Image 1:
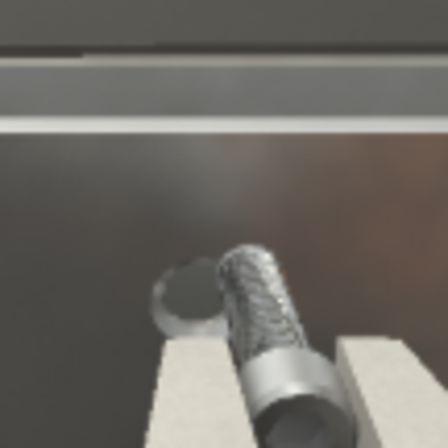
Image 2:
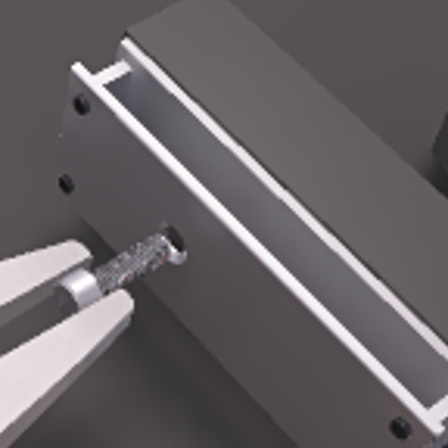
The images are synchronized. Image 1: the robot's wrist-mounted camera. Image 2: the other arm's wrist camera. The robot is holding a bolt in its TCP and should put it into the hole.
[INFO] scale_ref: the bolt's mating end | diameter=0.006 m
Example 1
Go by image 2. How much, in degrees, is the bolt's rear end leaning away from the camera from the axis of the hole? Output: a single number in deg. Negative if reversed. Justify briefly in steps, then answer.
If it were straight, the bolt would be seen about 59° from end-on
It's seen about 59° from end-on
Its rear end leans 59 - 59 = 0°
=> 0
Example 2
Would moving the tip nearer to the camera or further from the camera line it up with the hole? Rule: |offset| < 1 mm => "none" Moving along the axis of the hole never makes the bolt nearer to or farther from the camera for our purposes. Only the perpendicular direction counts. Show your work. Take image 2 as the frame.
Image 2: tip at (161, 247), hole at (170, 243)
Image 1: tip at (248, 273), hole at (200, 302)
Let g be the gap along the axis, d the offset away from image 2's camera, and s the offset downward in image 2
s ≈ -0.3 mm
In image 2 it looks 1.9 mm out along the axis: 0.85 g + 0.53 d = 1.9
In image 1 it looks 4.7 mm across the axis (right is positive): -0.65 d + 0.76 s = 4.7
Solving: g = 7.0 mm, d = -7.6 mm
=> further
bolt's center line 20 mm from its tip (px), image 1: (289, 406)
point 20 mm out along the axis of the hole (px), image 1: (234, 431)
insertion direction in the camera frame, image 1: [0.00, -0.30, 0.95]
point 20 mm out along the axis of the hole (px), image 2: (96, 287)
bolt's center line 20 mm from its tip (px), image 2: (84, 293)
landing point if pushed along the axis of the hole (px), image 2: (187, 231)
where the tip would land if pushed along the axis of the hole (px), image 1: (236, 233)
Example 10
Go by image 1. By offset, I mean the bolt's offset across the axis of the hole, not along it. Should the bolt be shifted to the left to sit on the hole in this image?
Yes
